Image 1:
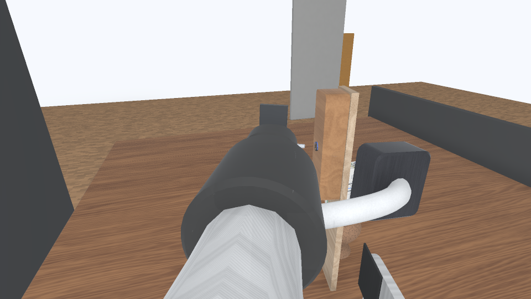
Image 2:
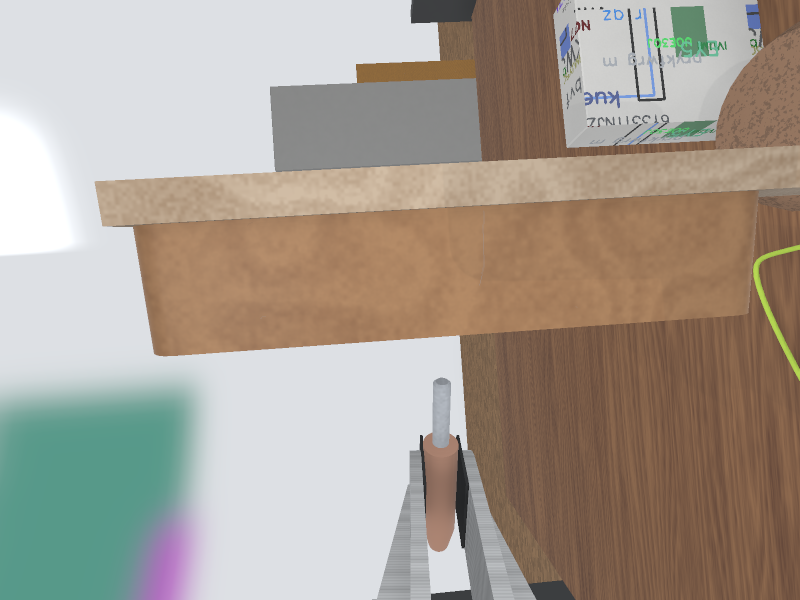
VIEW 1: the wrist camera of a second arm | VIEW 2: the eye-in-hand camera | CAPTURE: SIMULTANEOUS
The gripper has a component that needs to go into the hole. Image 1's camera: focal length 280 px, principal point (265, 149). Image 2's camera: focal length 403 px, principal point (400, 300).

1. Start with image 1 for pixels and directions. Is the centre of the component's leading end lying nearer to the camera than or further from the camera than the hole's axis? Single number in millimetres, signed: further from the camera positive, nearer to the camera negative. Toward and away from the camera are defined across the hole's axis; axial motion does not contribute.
-6.2

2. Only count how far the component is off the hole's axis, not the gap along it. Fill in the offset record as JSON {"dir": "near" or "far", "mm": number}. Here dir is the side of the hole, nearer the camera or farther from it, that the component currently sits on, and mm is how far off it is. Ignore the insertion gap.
{"dir": "near", "mm": 6.2}

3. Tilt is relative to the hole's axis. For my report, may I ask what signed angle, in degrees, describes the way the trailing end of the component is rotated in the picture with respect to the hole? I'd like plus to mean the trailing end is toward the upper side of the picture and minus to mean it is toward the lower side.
+7°

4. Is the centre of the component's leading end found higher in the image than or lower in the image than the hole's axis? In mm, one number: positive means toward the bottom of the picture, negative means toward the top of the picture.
-0.6

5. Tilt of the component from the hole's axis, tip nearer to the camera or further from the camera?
Nearer

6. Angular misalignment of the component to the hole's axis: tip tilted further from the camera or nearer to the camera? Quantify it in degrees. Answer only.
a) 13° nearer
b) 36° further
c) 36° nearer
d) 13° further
a

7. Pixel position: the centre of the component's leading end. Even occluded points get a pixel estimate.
(304, 146)

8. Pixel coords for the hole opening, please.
(315, 146)

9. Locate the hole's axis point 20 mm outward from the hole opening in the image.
(296, 147)

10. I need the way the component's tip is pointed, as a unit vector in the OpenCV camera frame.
[0.99, 0.07, -0.16]

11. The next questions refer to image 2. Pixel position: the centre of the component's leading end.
(442, 381)

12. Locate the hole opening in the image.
(448, 319)

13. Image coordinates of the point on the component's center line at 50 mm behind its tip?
(438, 533)

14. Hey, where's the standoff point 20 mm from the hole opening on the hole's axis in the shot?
(451, 402)

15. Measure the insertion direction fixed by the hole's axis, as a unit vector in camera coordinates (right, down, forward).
[-0.06, -0.98, -0.17]

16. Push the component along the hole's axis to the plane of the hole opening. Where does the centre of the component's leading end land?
(439, 326)

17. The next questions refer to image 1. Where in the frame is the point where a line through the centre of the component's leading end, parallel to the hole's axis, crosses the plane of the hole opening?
(316, 145)
